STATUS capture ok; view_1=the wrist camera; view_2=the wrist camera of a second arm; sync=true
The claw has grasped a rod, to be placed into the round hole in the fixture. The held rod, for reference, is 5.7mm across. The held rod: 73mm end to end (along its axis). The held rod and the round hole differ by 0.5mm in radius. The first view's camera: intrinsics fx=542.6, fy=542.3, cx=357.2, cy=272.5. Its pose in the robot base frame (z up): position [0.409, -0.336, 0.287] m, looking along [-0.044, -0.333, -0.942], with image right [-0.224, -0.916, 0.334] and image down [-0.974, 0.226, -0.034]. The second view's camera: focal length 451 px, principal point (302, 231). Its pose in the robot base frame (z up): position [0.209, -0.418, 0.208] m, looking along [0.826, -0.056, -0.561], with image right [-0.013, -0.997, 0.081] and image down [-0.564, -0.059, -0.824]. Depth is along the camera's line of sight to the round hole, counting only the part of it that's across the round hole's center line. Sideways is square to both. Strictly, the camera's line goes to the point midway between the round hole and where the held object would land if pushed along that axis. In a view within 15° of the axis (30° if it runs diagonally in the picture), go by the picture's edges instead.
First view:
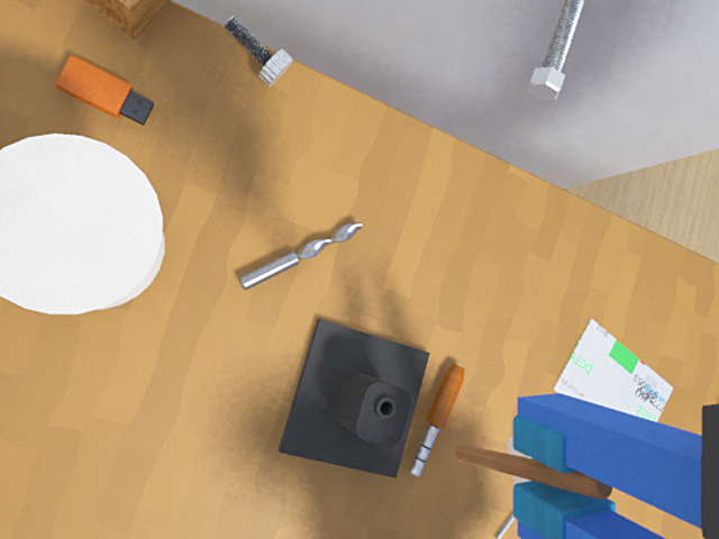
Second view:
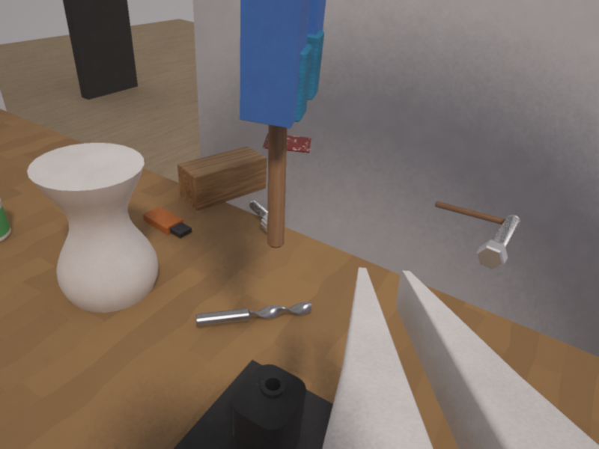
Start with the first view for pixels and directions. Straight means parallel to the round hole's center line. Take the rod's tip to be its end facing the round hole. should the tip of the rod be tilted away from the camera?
no
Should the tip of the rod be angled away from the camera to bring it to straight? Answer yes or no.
no
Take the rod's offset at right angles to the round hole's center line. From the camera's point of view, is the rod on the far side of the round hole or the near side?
The near side
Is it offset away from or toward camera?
Toward
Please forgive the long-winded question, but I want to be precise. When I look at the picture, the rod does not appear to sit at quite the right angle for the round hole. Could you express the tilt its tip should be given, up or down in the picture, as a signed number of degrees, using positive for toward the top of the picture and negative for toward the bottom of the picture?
+7°
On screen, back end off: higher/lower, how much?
Higher, 7°
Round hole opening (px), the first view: (386, 408)
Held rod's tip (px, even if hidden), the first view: (461, 452)
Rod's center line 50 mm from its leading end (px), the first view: (544, 472)
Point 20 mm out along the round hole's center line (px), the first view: (403, 417)
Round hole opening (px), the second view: (272, 384)
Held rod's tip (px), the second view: (275, 245)
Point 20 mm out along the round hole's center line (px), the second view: (275, 352)
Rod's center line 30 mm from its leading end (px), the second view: (277, 158)
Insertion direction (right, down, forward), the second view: [-0.08, 0.82, 0.56]
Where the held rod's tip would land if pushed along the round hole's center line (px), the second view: (267, 384)
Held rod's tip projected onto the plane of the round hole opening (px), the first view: (382, 410)
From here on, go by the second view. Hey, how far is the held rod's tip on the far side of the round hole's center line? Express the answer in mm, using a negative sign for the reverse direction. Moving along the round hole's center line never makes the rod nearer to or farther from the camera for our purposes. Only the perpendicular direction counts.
-0.2
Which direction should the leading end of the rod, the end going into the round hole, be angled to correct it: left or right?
left
